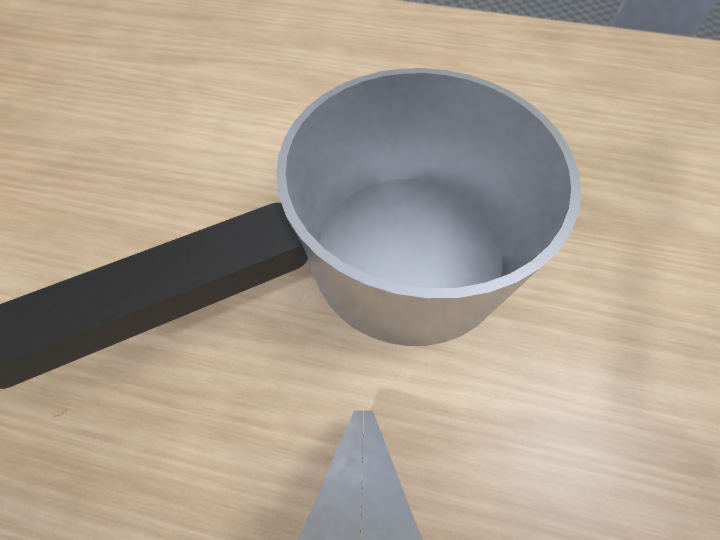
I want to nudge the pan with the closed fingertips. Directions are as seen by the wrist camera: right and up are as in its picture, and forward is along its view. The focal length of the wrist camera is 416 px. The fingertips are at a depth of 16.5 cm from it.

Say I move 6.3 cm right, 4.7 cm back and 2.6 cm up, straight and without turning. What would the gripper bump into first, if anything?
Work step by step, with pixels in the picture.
Path of the gripper's tip: (363, 421) to (588, 391)
Height above the table: 1.0 cm to 6.4 cm
Nothing is in the way.
Answer: Nothing
